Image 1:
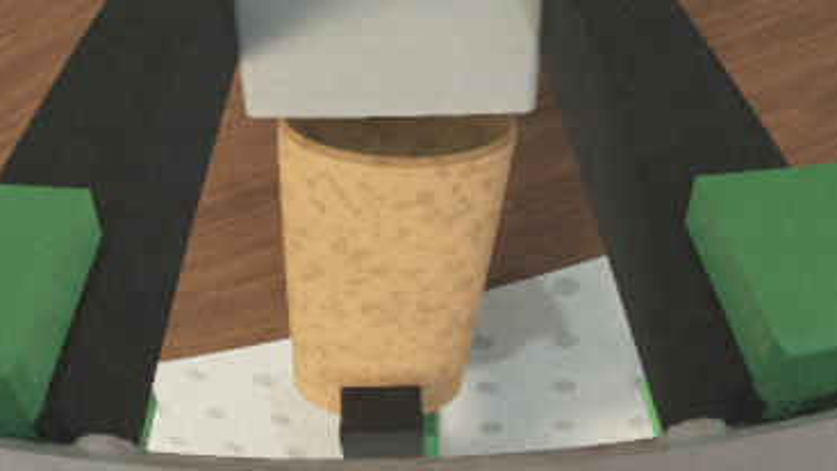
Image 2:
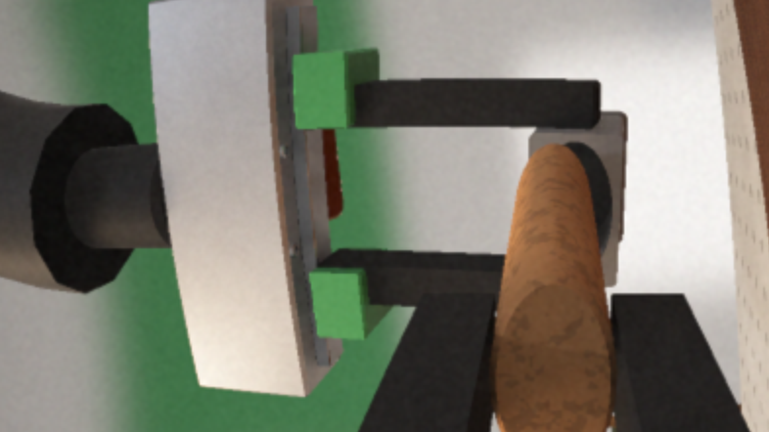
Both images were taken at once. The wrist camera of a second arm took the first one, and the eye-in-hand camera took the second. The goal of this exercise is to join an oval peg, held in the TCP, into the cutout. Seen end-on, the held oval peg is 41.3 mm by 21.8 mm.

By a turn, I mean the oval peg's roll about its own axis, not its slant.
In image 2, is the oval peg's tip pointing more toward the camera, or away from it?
away
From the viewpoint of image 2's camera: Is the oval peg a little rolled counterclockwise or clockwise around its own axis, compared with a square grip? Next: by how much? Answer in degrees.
0°
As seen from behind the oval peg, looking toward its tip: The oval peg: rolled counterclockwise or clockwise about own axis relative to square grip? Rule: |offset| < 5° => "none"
none
